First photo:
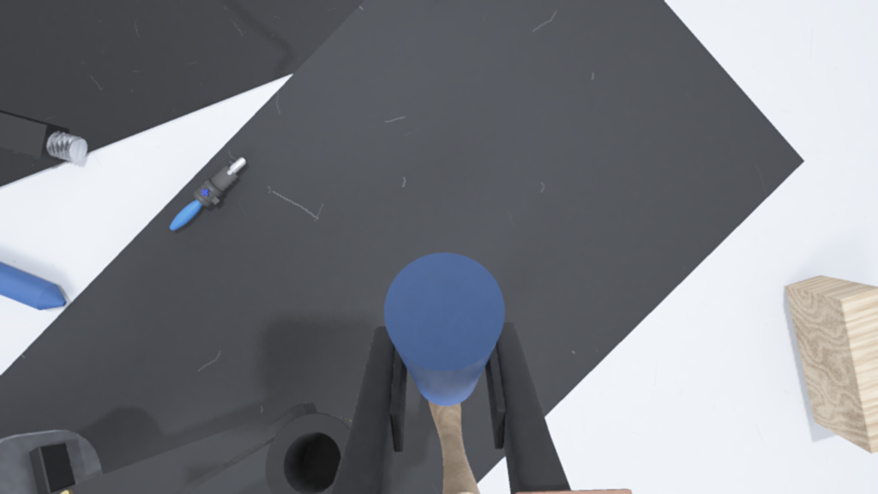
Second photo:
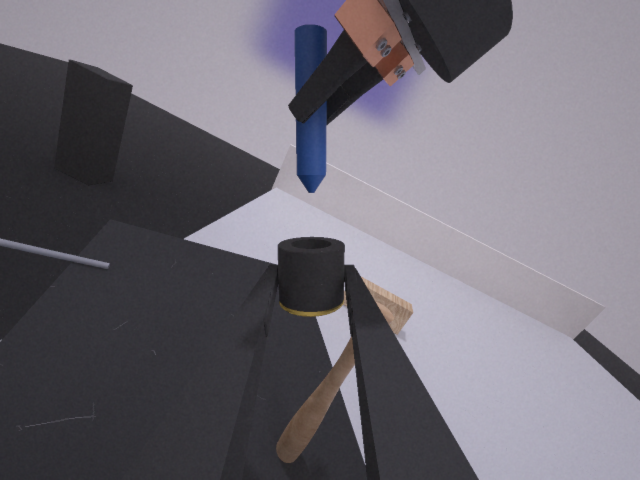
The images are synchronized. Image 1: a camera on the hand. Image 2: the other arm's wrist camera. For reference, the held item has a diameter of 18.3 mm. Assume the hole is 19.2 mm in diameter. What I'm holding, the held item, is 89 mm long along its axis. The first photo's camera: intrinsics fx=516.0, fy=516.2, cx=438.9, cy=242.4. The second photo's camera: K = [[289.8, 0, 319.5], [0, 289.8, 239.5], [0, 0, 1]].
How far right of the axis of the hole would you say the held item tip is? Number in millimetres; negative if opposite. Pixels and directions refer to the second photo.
0
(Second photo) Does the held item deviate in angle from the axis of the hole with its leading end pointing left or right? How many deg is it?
0°
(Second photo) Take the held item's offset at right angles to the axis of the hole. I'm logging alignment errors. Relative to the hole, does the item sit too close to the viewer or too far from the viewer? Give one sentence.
It sits too far from the viewer.
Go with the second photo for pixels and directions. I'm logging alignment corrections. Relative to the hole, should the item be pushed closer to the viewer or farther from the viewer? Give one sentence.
It should be pushed closer to the viewer.
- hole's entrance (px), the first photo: (312, 462)
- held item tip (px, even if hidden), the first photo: (446, 377)
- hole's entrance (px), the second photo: (311, 243)
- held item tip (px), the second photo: (311, 192)
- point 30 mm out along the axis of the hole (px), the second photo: (310, 178)
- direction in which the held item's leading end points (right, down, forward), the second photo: [0.00, 0.97, 0.22]
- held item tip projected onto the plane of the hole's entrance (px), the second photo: (311, 224)
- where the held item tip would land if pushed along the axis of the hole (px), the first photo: (446, 384)
